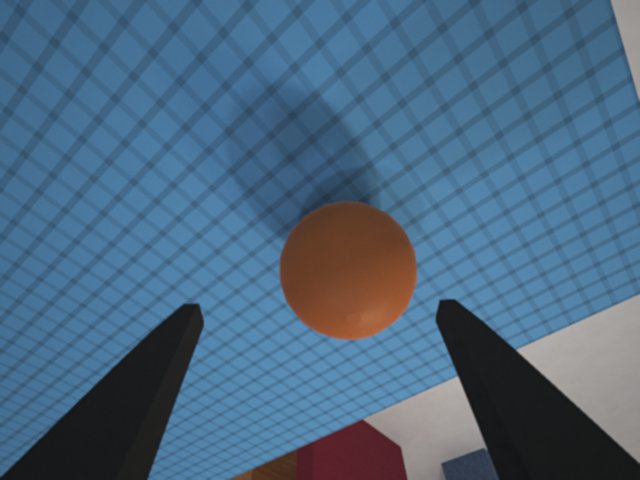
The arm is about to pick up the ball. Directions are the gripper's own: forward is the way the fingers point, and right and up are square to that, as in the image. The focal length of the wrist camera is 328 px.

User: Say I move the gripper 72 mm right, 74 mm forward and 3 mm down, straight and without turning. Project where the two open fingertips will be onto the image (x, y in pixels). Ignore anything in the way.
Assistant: (388, 209) and (531, 207)

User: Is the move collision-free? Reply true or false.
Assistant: false

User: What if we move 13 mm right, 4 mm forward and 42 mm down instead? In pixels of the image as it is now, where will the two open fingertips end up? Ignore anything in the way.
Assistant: (261, 384) and (449, 381)

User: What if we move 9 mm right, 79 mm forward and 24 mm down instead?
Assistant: (269, 241) and (401, 239)

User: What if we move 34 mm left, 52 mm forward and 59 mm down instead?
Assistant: (189, 324) and (325, 321)

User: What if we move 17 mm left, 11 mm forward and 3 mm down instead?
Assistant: (161, 297) and (374, 293)
